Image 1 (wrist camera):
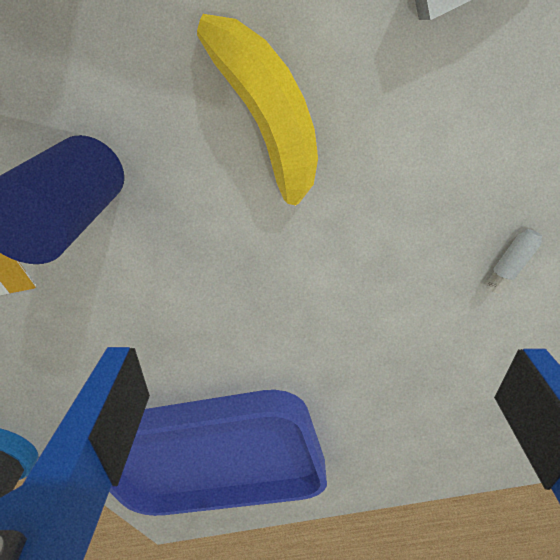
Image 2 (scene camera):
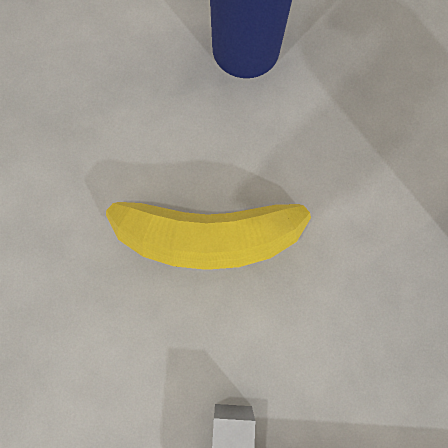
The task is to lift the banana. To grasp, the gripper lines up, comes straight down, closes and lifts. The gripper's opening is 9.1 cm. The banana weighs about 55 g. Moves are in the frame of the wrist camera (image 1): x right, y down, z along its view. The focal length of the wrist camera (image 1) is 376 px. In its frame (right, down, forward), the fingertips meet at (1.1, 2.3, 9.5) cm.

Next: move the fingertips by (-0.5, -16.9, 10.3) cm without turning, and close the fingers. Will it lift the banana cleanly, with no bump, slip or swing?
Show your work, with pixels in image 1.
Open fingertips: (205, 4) and (377, 3)
Their height above the table: 0.7 cm
Way in: a finger hits the banana at (204, 23).
Answer: No.
